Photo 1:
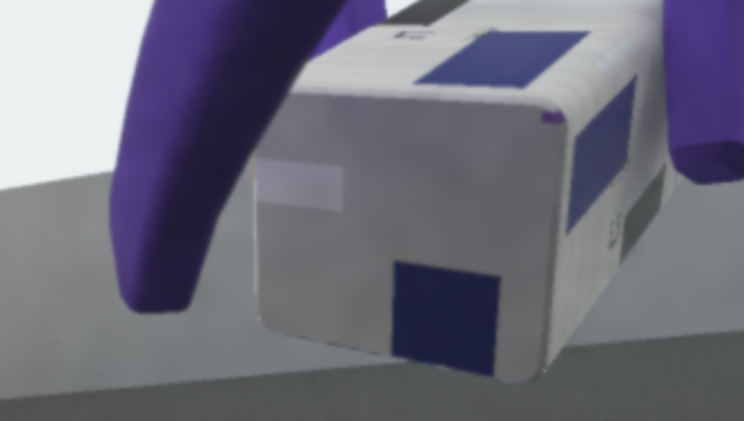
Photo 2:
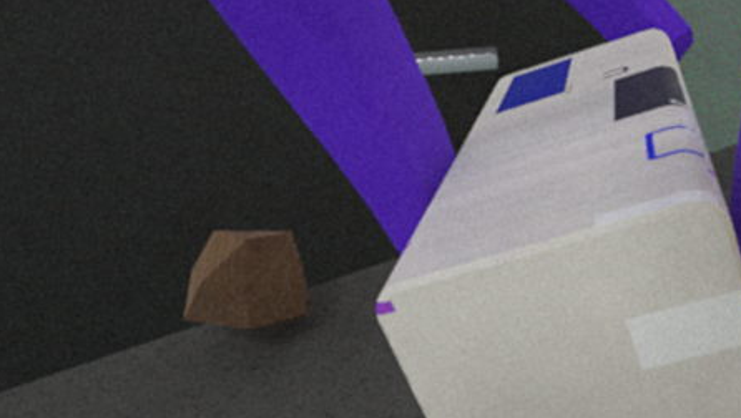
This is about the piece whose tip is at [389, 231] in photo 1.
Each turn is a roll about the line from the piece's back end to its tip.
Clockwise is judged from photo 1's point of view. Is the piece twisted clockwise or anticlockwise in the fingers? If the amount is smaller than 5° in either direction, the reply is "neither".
clockwise
